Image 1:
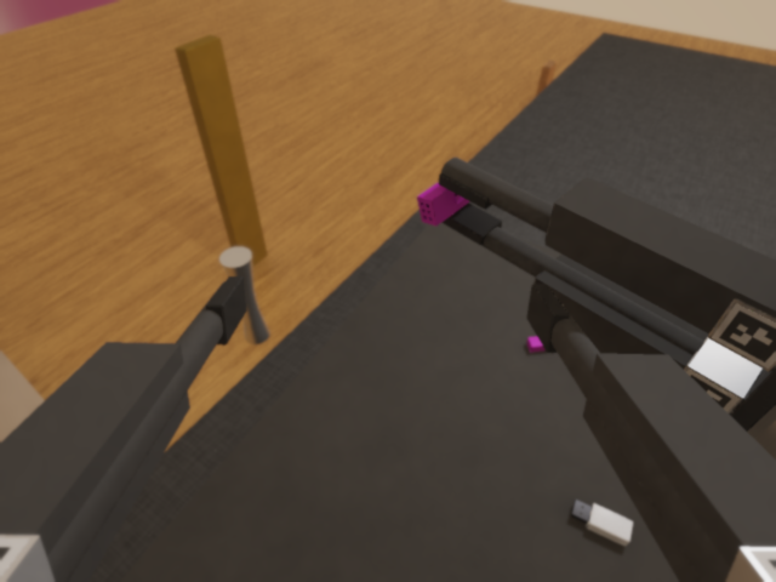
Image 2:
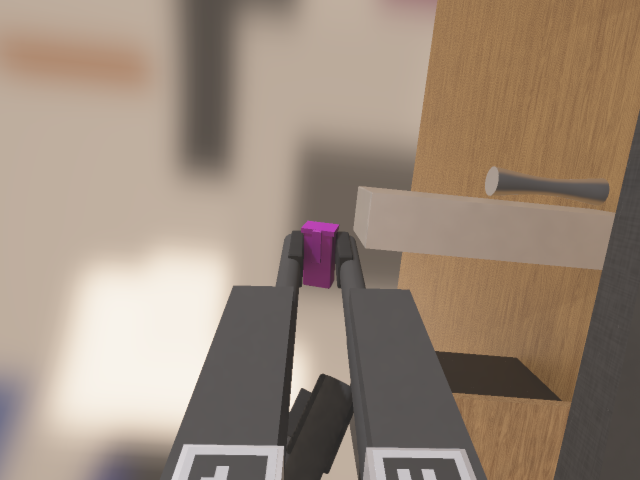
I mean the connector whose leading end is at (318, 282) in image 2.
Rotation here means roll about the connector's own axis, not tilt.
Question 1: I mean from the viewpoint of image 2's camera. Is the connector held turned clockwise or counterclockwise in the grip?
Clockwise

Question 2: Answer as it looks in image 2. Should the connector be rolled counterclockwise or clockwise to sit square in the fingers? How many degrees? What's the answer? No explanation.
Counterclockwise, 16°
